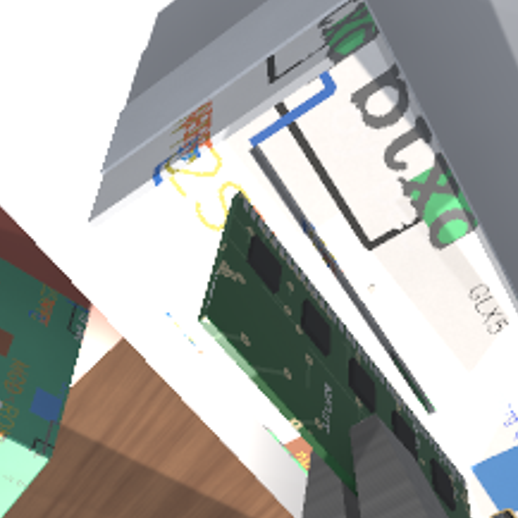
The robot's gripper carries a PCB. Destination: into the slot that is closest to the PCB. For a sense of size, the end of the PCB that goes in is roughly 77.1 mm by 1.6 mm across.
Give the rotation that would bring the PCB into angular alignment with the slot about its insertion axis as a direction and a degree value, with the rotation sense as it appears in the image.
clockwise 3.9 deg
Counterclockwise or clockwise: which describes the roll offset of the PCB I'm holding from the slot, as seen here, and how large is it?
Counterclockwise, 3.9°.
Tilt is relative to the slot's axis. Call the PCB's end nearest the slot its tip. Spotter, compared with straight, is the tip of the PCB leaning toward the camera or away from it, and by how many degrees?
Away from the camera, 2.9°
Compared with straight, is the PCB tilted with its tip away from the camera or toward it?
It's tilted with its tip away from the camera.
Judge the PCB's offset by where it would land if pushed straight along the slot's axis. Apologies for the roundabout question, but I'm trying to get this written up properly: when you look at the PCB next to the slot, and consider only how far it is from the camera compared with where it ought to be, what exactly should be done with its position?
Move it farther from the camera
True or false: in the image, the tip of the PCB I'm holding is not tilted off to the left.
True
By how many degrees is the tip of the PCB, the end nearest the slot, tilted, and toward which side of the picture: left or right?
5.5° to the right
